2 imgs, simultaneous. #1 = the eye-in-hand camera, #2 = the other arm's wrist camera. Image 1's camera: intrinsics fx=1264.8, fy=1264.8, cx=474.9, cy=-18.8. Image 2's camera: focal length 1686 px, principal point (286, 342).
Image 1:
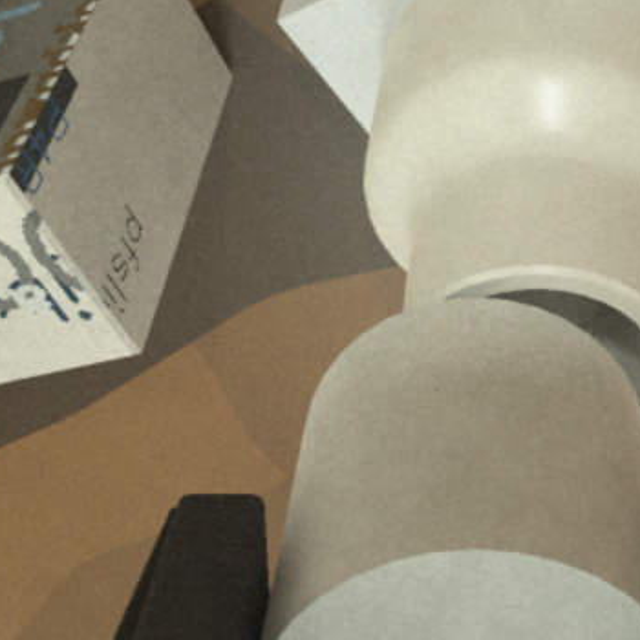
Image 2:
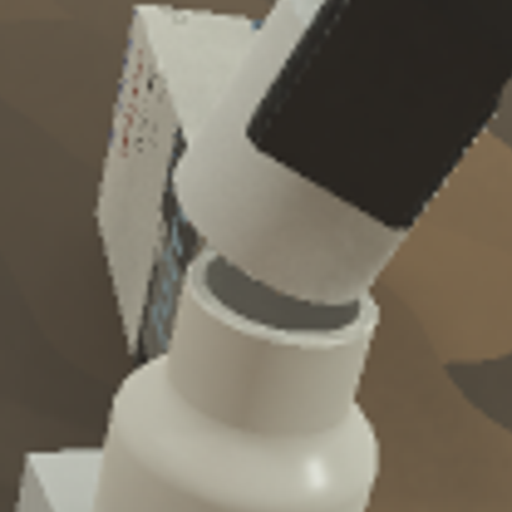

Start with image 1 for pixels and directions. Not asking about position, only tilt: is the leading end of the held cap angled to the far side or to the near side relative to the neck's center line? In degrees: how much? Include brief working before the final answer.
If it were straight, the held cap would be seen about 54° from end-on
It's seen about 37° from end-on
Its tail end leans 54 - 37 = 17° to the near side, so its leading end points to the far side
Answer: far side, 17°
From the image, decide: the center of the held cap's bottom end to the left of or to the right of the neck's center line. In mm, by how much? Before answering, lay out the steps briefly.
Leading end at (475, 447), neck at (539, 370)
Gap along the axis ≈ 6.2 mm
Pushed straight on, it lands at (478, 392)
Its miss has a component of 60.7 px left
Scale that way ≈ 10.54 px/mm
Offset = 60.7 / 10.54 = 5.8 mm
Answer: left, 5.8 mm
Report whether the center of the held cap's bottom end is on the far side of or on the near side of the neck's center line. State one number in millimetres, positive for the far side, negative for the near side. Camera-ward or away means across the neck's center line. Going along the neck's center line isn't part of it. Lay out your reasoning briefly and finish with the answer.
Image 1: leading end at (475, 447), neck at (539, 370)
Image 2: leading end at (273, 226), neck at (282, 289)
Let g be the gap along the axis, d the offset away from image 1's camera, and s the offset to the right in image 1
s ≈ -5.8 mm
In image 1 it looks 6.9 mm out along the axis: 0.78 g + 0.63 d + 0.02 s = 6.9
In image 2 it looks -3.5 mm across the axis (right is positive): -1.0 d - 0.01 s = -3.5
Solving: g = 6.1 mm, d = 3.6 mm
Answer: +3.6
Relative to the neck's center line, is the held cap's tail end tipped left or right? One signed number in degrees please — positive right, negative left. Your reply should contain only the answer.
+2
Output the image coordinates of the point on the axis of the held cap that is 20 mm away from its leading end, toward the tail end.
(475, 613)
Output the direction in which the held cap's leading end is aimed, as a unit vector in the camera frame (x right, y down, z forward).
[0.00, -0.28, 0.96]
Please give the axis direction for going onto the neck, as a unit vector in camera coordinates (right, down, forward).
[0.05, -0.56, 0.83]
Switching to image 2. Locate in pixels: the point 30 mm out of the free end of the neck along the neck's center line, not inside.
(334, 89)
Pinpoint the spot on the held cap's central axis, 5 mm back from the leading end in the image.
(291, 199)
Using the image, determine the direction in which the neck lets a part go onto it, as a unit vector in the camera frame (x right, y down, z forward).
[-0.22, 0.84, 0.50]
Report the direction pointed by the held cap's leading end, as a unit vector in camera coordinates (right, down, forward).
[-0.50, 0.70, 0.51]
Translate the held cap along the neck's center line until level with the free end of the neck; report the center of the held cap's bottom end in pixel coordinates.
(263, 264)
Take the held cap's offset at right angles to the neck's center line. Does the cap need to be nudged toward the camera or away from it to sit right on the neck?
Toward it
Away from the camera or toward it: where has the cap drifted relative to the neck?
Away from it
